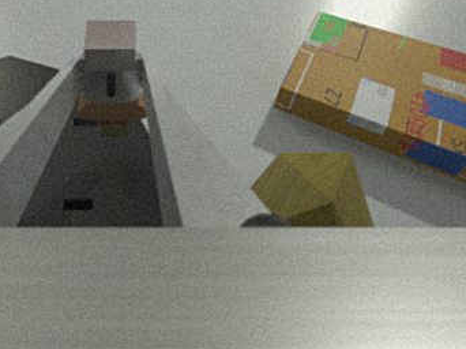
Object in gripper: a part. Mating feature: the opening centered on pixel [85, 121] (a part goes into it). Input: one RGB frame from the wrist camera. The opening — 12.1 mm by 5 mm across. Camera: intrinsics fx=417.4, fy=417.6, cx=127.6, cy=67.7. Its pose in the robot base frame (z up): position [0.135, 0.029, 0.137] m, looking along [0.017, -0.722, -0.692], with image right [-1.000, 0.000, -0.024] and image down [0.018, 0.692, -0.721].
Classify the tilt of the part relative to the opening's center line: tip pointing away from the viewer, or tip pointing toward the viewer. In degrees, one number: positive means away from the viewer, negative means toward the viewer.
0
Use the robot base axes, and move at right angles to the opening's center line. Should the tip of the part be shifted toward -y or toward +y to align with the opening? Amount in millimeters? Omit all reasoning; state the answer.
-y, 14 mm
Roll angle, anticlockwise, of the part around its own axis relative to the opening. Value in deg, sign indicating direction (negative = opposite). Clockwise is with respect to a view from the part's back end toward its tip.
0
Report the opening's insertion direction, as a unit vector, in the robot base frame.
[0.00, 0.00, -1.00]
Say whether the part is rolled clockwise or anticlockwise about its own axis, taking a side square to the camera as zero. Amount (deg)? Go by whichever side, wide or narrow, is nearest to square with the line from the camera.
clockwise, 3 deg
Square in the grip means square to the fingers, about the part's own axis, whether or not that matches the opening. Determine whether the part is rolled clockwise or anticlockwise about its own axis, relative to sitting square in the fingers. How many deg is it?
0 deg
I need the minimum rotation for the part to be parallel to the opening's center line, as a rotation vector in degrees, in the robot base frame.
[0, 1, 0]
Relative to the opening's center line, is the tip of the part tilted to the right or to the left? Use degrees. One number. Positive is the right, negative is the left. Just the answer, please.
-1
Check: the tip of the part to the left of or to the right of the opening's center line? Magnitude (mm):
right, 12 mm
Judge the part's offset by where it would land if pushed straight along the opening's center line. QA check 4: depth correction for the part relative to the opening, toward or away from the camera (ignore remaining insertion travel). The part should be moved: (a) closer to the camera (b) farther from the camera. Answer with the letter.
b
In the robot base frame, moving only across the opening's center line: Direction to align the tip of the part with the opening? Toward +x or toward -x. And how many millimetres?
+x, 14 mm
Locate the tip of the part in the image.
(114, 134)
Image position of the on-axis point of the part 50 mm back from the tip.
(110, 44)
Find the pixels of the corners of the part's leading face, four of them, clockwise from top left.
(102, 130), (126, 130), (125, 137), (102, 137)
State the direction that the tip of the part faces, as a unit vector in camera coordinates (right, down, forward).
[0.00, 0.73, 0.69]
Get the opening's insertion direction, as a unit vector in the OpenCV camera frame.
[0.02, 0.72, 0.69]
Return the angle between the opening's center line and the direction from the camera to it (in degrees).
39 deg
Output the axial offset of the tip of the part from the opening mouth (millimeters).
9 mm
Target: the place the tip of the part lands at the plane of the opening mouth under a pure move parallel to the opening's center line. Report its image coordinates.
(115, 146)
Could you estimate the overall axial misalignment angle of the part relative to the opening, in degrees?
1 deg
